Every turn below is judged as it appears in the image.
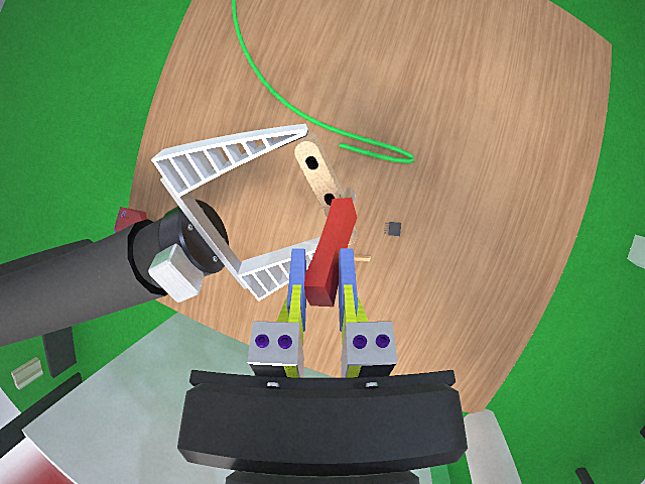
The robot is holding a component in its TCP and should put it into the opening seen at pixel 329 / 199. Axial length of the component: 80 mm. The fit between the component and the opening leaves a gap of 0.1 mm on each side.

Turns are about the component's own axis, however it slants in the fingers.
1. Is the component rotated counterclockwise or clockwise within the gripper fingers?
counterclockwise

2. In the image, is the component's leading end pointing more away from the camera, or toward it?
away
